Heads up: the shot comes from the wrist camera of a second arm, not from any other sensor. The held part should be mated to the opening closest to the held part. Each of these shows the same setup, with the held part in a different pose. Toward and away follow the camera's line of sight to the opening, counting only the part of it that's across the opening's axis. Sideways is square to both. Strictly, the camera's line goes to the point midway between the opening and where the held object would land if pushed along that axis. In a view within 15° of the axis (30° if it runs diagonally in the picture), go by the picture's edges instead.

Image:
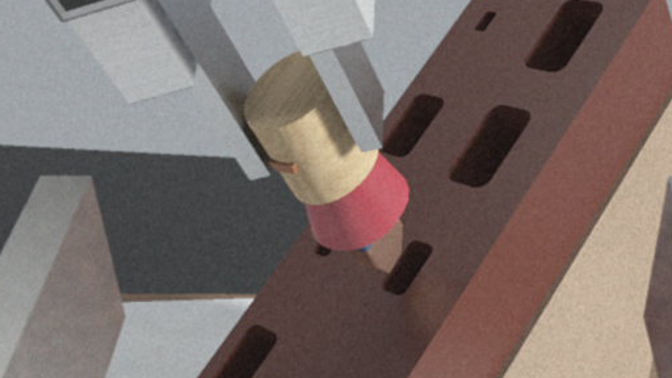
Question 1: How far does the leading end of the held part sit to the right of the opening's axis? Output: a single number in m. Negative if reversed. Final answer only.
-0.0029

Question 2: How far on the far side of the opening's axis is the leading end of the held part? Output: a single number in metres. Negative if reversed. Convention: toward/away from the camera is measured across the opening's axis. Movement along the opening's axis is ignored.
-0.0016

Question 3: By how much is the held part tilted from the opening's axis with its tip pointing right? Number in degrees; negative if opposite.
-5

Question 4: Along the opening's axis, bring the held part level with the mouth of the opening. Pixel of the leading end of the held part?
(401, 276)

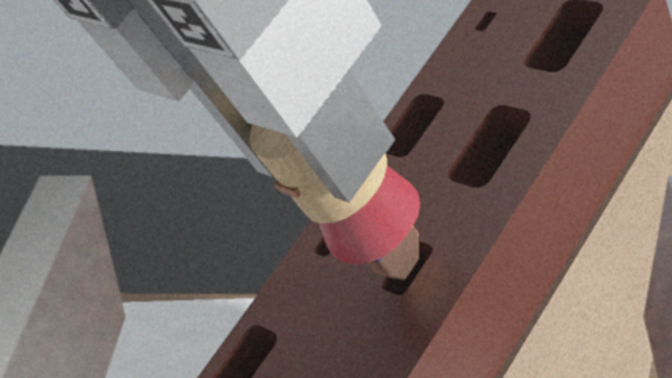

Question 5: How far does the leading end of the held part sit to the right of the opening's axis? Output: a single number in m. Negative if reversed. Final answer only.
0.0000

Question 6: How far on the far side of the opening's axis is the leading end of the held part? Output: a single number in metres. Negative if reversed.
0.0000

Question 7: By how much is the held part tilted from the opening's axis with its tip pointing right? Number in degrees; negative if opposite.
0

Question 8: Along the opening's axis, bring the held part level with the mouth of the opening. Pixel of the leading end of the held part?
(407, 267)

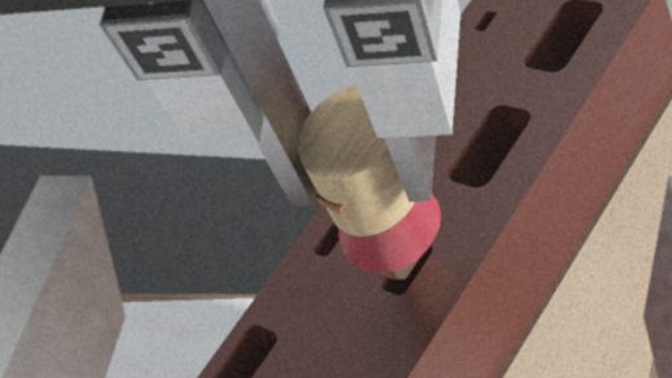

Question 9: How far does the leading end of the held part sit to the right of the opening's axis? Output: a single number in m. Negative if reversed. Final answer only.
+0.0002

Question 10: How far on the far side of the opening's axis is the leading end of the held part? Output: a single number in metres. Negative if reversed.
-0.0004

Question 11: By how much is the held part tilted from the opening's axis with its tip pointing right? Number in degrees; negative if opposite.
-6

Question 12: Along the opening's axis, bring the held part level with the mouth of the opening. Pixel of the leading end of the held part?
(408, 267)

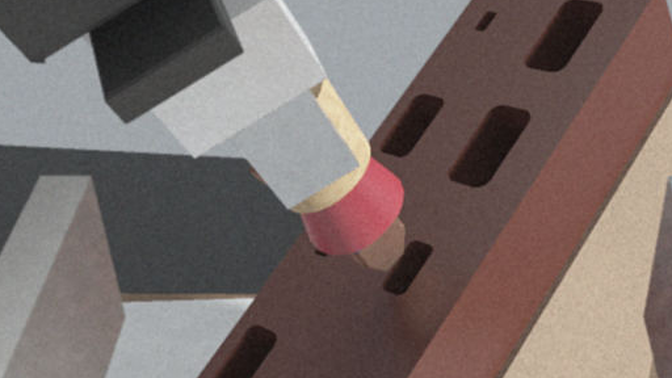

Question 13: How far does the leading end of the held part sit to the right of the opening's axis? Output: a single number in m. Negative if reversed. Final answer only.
-0.0023

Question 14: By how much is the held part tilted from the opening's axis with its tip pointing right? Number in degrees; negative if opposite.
0

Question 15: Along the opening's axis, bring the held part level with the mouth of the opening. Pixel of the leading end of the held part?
(399, 269)
